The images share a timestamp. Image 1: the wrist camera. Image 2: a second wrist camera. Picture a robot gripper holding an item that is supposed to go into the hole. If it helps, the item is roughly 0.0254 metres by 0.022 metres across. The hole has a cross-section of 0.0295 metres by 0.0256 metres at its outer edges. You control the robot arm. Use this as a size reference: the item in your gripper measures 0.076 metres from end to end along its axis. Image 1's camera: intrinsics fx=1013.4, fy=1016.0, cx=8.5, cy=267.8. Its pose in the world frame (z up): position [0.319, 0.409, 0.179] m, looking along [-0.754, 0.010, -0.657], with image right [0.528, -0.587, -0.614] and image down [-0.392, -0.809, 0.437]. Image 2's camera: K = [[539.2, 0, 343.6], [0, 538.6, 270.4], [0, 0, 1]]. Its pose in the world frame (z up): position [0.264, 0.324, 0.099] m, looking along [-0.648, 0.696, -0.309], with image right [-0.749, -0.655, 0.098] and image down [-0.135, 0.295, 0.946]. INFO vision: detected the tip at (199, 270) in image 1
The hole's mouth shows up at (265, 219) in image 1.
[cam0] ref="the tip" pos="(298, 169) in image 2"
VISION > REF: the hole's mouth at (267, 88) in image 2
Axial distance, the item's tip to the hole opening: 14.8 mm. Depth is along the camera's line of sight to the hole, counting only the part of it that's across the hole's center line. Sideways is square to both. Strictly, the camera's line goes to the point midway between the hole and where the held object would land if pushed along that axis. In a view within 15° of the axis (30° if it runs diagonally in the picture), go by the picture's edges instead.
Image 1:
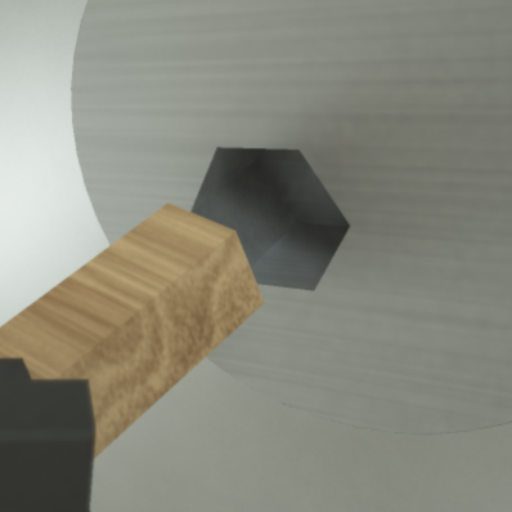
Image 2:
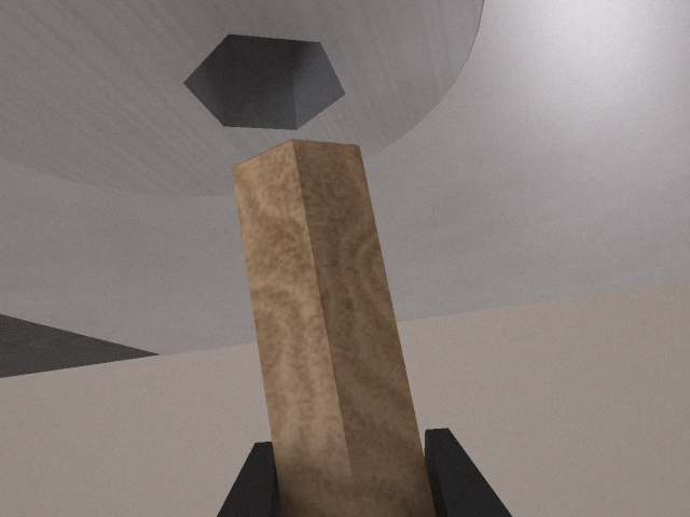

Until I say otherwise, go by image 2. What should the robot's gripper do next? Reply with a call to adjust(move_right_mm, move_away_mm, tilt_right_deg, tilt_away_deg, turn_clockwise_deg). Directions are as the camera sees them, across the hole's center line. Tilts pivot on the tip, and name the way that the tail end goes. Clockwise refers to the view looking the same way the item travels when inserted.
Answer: adjust(-4.6, -3.7, -5, -5, -16)
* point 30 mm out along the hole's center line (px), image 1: (176, 300)
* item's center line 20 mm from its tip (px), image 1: (124, 332)
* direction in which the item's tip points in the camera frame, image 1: [0.68, -0.47, 0.56]
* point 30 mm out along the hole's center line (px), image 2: (277, 241)
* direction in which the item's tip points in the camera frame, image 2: [-0.18, -0.96, 0.22]
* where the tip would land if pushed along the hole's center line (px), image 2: (292, 100)
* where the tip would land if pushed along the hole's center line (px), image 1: (240, 232)
